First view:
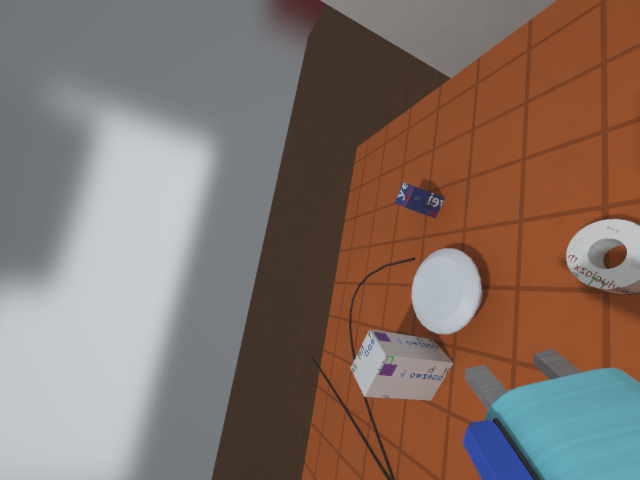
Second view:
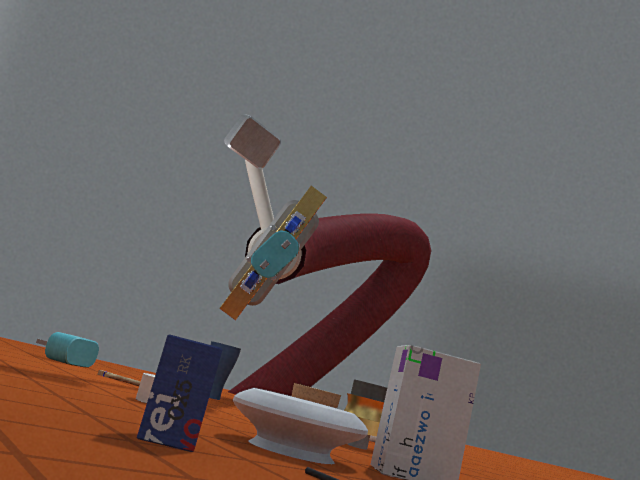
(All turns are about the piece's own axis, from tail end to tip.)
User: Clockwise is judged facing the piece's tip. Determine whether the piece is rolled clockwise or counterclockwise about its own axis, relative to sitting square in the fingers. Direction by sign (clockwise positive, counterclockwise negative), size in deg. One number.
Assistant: 9.9
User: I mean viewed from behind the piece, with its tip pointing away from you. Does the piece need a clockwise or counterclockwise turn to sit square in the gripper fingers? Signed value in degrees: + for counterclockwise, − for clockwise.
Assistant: -9.9
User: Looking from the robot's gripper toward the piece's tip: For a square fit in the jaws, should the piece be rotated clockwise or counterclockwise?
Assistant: Clockwise
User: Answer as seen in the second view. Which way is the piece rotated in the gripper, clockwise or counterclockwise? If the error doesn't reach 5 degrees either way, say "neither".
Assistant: Clockwise
